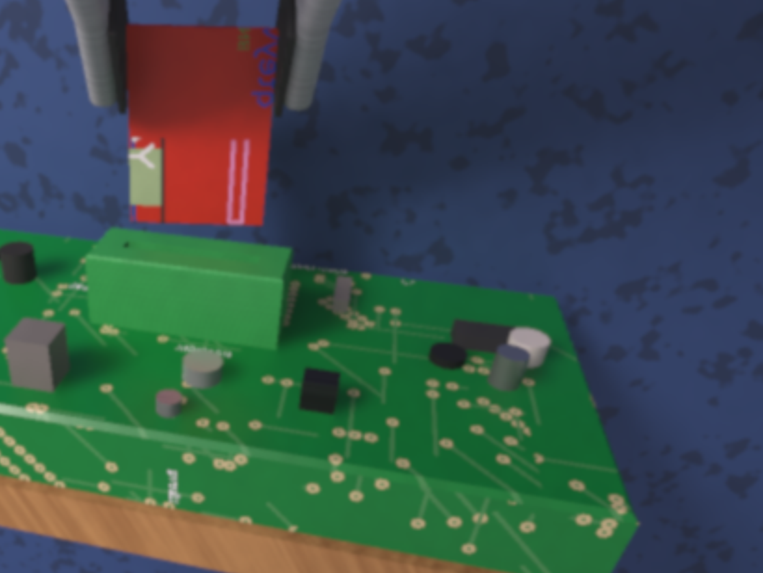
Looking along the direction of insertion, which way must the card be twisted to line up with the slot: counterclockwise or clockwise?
clockwise
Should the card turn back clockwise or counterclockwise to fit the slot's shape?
clockwise
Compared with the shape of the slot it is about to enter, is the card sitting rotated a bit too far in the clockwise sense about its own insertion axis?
No
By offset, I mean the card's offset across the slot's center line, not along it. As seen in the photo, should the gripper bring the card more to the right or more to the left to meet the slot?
It should bring it more to the left.
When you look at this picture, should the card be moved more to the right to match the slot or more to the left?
left
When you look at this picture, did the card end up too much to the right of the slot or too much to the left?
right
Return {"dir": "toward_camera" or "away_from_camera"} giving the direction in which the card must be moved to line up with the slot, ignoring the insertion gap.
{"dir": "toward_camera"}
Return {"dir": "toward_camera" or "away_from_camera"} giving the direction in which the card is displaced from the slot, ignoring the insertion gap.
{"dir": "away_from_camera"}
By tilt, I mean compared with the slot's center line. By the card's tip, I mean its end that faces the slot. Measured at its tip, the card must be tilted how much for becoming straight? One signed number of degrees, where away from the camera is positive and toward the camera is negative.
+3°
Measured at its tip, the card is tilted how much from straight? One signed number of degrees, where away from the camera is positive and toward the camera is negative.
-3°
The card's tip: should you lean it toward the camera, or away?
away
